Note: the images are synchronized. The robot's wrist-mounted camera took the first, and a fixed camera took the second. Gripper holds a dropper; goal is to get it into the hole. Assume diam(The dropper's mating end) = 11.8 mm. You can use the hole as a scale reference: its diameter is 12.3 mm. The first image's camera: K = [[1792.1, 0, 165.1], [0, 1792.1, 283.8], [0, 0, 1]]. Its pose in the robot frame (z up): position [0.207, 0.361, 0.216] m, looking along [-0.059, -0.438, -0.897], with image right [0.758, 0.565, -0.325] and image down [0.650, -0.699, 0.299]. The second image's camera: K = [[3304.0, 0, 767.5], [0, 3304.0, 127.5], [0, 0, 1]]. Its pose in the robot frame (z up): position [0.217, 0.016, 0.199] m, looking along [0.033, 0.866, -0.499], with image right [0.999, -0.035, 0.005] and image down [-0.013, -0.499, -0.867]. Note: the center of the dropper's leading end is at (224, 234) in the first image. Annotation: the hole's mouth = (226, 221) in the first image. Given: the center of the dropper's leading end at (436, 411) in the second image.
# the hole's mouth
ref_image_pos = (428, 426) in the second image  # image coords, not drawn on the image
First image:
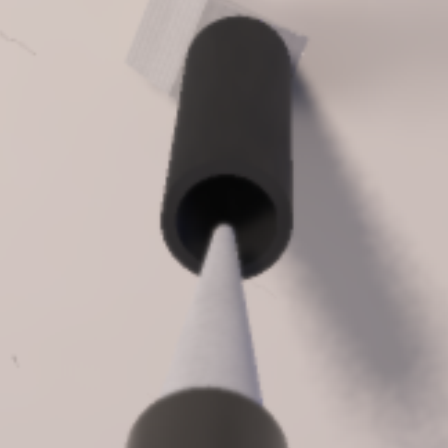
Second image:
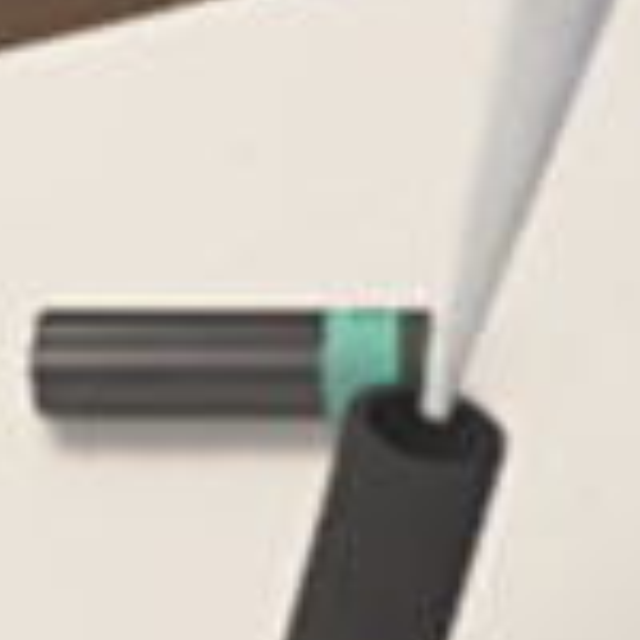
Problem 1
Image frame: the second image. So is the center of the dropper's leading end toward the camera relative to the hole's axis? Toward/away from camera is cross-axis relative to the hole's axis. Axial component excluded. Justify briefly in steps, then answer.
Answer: The second image: tip at (436, 411), hole at (428, 426)
The first image: tip at (224, 234), hole at (226, 221)
Let g be the gap along the axis, d the offset away from the second image's camera, and s the offset to the right in the second image
s ≈ 0.3 mm
In the second image it looks 1.6 mm out along the axis: 0.86 g + 0.51 d = 1.6
In the first image it looks 1.5 mm out along the axis: 0.39 g - 0.73 d + 0.57 s = 1.5
Solving: g = 2.2 mm, d = -0.6 mm
=> Yes
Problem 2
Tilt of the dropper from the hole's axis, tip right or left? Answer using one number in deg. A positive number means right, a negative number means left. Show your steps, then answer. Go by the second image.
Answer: Tip at (436, 411)
30 mm back along its center line: (515, 136)
If it were straight, that would be at (515, 136)
The difference has a component of 0.0 px left
At about 11.0 px/mm, that's 0.0 / 11.0 = 0.0 mm
Its tail end leans asin(0.0 / 30) = 0° that way
=> 0
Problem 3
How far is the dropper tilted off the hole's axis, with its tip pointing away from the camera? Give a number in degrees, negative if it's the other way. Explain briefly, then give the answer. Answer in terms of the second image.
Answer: If it were straight, the dropper would be seen about 60° from end-on
It's seen about 60° from end-on
Its tail end leans 60 - 60 = 0°
=> 0
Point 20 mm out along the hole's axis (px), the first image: (221, 291)
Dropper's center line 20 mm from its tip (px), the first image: (218, 306)
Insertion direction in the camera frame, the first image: [0.06, -0.42, 0.91]
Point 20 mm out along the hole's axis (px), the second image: (479, 247)
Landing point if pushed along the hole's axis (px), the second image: (430, 431)
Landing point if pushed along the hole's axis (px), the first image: (224, 227)
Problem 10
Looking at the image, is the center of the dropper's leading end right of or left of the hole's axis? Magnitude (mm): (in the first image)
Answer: Left, 0.2 mm
